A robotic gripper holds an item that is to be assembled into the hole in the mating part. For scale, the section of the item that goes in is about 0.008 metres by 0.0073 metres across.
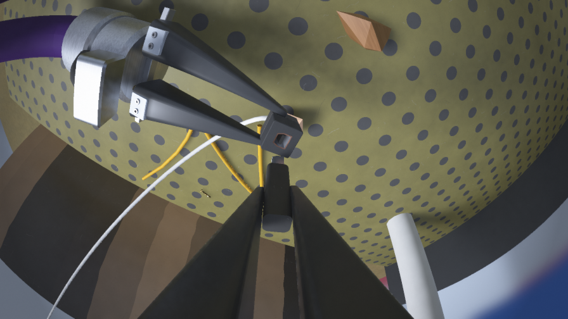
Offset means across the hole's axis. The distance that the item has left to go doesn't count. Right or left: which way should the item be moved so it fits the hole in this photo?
right
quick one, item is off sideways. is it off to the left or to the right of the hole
to the left
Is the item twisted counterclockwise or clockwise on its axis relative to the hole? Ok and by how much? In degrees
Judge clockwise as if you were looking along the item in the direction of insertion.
counterclockwise, 18.1°
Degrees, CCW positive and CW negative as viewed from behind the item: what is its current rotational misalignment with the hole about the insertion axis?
18.1°
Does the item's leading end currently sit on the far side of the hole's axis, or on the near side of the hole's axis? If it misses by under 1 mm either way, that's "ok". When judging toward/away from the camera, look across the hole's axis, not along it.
far side
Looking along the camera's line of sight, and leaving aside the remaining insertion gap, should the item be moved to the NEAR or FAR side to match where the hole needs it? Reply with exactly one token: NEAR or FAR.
NEAR
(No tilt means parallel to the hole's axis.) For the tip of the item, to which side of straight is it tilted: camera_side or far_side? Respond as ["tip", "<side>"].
["tip", "far_side"]
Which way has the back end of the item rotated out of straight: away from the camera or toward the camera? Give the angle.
Toward the camera, 3.5°
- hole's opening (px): (281, 140)
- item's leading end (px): (277, 160)
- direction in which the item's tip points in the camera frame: [-0.02, -0.50, 0.86]
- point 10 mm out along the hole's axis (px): (283, 148)
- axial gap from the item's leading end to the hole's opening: 0.9 mm
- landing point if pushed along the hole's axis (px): (277, 160)
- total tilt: 6.0°
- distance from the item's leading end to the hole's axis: 14.5 mm
